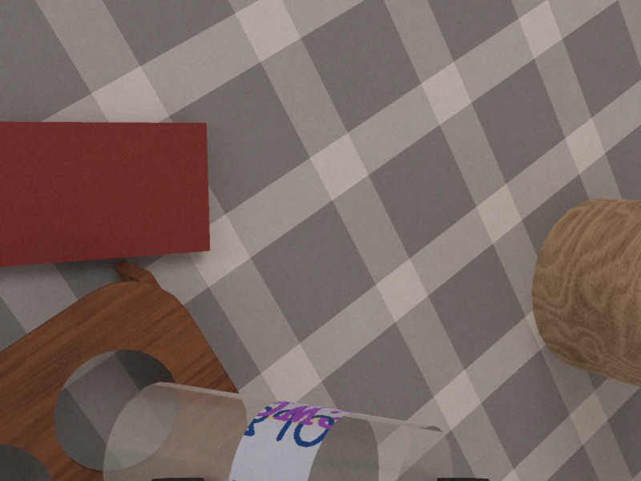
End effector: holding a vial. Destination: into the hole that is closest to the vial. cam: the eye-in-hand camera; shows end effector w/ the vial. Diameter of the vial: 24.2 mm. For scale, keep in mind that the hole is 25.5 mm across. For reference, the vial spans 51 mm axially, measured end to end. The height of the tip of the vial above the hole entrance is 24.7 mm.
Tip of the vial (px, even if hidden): (149, 451)
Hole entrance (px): (119, 411)
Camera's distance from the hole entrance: 16.8 cm
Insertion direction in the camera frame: [-0.48, -0.09, 0.87]
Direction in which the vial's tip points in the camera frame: [-0.87, -0.04, 0.49]
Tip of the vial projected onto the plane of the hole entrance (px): (114, 411)

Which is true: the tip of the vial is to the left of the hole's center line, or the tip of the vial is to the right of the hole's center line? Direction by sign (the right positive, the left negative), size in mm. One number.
-0.9

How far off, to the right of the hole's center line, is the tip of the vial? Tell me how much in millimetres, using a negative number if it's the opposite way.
-0.9

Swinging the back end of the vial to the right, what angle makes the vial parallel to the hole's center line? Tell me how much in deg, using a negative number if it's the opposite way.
-32

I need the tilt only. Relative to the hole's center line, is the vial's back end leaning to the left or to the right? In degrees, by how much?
Right, 32°

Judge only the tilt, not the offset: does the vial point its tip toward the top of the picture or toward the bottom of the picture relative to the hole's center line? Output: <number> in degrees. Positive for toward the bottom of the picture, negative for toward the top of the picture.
1

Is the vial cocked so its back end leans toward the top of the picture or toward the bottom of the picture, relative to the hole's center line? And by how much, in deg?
Up, 1°
